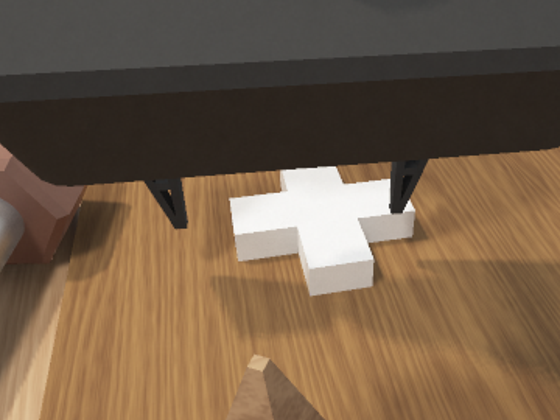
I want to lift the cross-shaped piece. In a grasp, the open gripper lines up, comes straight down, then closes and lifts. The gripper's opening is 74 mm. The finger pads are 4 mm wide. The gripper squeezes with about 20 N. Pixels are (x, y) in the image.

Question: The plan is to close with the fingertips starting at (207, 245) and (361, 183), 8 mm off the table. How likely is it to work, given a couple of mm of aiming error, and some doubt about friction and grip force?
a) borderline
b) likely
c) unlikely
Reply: b
